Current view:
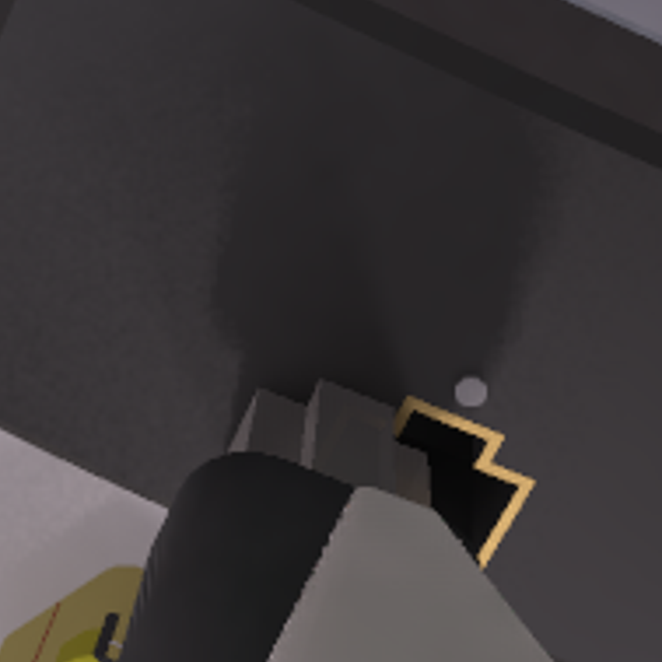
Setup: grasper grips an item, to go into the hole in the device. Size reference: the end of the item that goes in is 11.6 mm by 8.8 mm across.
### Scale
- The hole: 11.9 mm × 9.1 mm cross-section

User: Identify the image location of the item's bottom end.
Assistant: (323, 461)
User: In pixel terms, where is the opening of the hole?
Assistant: (412, 492)
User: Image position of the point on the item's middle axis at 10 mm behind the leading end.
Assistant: (316, 533)
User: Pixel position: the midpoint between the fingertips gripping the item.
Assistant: (319, 646)
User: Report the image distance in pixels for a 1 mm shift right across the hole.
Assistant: 15.5
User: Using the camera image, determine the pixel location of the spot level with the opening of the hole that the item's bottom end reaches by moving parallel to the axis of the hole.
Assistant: (323, 457)
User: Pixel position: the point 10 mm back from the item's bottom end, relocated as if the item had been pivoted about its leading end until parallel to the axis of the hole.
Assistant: (310, 539)
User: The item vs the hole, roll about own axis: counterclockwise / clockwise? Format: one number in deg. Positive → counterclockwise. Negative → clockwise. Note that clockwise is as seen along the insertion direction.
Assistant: 2
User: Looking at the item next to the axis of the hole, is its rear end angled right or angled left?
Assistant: right
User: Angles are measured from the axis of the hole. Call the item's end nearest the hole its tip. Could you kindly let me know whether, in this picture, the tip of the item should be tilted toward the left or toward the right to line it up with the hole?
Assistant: The tip should be tilted toward the right.
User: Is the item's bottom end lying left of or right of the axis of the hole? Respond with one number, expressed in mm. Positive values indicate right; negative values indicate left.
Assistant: -5.9
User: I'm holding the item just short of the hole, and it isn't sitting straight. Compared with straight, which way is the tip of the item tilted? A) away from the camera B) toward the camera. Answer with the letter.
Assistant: A
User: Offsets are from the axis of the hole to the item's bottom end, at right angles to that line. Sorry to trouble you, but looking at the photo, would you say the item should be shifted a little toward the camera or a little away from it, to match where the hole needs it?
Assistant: away
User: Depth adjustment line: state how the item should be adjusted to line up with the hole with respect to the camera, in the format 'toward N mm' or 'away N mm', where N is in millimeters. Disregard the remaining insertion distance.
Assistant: away 2.0 mm
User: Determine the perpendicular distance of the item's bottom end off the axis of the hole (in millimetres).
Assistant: 6.2
